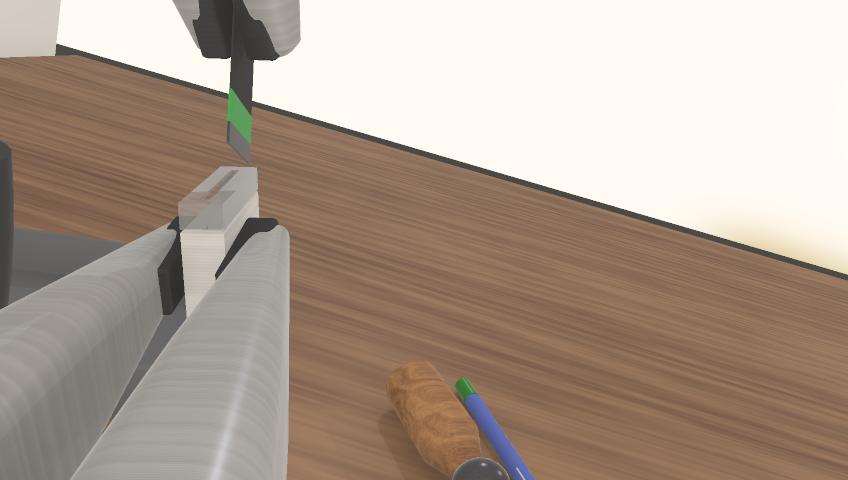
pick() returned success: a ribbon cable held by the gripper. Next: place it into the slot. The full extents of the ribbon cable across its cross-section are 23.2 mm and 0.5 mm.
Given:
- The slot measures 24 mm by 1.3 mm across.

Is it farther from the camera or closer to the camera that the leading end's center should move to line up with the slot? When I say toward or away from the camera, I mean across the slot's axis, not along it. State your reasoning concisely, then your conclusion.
Leading end at (239, 153), slot at (221, 183)
Gap along the axis ≈ 6.4 mm
Pushed straight in, it lands at (240, 185)
Its miss has a component of 2.5 px closer to the camera
Scale that way ≈ 1.21 px/mm
Offset = 2.5 / 1.21 = 2.1 mm
So: Farther

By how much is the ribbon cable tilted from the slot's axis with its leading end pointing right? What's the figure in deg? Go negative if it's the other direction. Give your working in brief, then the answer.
Leading end at (239, 153)
20 mm back along its center line: (243, 54)
If it were straight, that would be at (233, 49)
The difference has a component of 10.1 px right
At about 5.31 px/mm, that's 10.1 / 5.31 = 1.9 mm
Its back end leans asin(1.9 / 20) = 5° that way, so its leading end points left
So: -5

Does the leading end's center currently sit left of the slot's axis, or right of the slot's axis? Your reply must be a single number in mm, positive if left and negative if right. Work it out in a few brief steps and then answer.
Leading end at (239, 153), slot at (221, 183)
Gap along the axis ≈ 6.4 mm
Pushed straight in, it lands at (240, 185)
Its miss has a component of 19.2 px right
Scale that way ≈ 5.14 px/mm
Offset = 19.2 / 5.14 = 3.7 mm
So: -3.7

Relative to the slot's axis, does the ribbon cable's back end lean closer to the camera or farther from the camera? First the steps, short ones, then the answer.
If it were straight, the ribbon cable would be seen about 78° from end-on
It's seen about 99° from end-on
Its back end leans 99 - 78 = 21° farther from the camera, so its leading end points closer to the camera
So: Farther

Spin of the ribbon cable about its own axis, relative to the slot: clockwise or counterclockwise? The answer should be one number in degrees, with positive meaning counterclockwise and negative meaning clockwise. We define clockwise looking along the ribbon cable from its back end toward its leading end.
3

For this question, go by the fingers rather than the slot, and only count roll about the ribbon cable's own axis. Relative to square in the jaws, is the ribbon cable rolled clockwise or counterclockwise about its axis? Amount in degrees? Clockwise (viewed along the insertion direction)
27° counterclockwise

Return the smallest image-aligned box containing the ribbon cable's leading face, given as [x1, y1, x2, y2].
[227, 143, 249, 163]

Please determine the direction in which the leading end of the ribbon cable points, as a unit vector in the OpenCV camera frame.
[-0.03, 1.00, -0.06]

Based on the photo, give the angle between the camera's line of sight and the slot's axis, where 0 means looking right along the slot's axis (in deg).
76

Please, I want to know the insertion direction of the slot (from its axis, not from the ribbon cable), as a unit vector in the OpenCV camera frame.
[-0.03, 0.95, 0.32]
